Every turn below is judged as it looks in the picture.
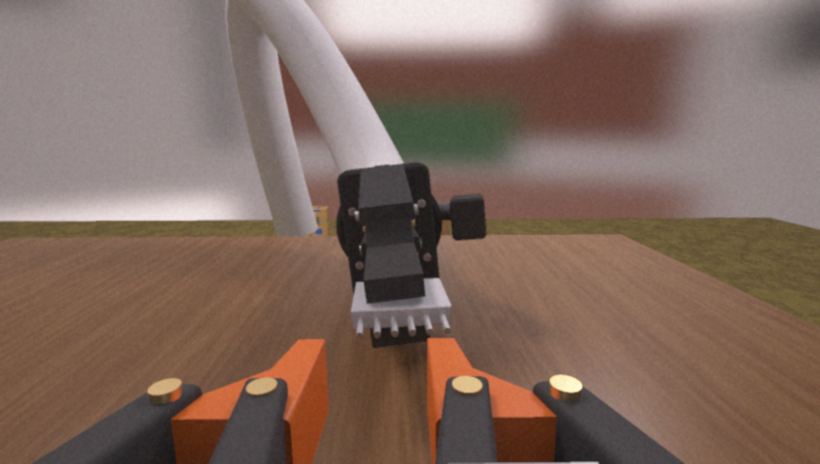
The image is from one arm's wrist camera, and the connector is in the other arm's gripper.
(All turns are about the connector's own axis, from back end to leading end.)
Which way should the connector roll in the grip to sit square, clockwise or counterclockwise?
Counterclockwise
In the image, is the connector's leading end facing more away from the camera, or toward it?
Toward
